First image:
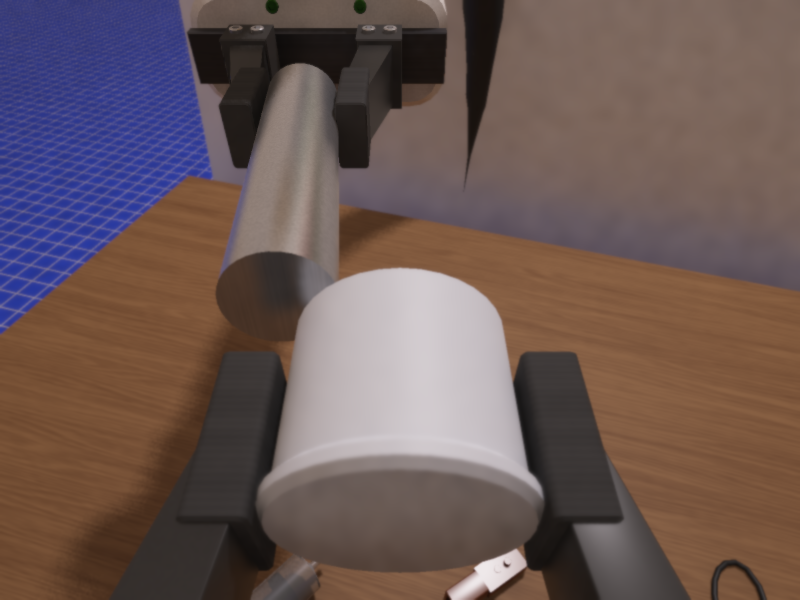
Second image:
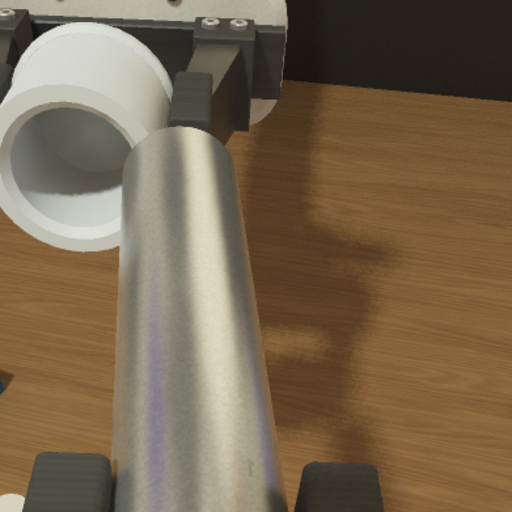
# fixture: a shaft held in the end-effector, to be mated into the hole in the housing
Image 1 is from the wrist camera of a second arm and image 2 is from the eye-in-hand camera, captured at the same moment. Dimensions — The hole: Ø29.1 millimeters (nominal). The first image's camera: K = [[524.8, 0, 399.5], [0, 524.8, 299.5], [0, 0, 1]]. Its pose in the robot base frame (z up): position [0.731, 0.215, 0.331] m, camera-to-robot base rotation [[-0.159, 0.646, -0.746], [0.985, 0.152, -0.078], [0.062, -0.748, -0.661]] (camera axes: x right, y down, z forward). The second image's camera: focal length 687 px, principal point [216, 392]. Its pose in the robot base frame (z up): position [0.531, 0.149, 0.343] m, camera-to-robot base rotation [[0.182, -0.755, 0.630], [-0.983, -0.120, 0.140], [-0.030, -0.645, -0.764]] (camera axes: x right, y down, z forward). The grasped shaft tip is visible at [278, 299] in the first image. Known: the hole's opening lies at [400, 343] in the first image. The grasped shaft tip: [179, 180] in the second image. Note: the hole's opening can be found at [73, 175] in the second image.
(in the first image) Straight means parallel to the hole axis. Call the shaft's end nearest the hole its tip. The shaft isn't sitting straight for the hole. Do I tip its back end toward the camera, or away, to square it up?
Toward
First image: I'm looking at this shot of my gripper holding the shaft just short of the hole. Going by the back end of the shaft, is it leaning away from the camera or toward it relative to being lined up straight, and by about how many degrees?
Away from the camera, 5°
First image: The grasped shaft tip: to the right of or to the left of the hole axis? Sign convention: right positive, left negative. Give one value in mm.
-24.7
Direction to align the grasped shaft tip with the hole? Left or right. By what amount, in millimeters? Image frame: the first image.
Right, 24.7 mm
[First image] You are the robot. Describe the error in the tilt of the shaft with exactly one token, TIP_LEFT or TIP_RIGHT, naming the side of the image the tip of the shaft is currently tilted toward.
TIP_RIGHT
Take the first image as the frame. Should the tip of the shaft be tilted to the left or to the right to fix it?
The tip should be tilted to the left.
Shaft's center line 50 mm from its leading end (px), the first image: [293, 176]
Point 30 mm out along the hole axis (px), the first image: [399, 243]
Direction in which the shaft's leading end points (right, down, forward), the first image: [0.09, 0.67, -0.74]
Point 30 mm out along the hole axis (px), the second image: [47, 249]
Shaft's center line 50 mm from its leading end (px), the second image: [189, 348]
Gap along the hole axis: 7.8 mm
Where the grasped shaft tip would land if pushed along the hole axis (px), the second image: [181, 163]
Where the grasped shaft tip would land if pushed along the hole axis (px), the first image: [272, 329]
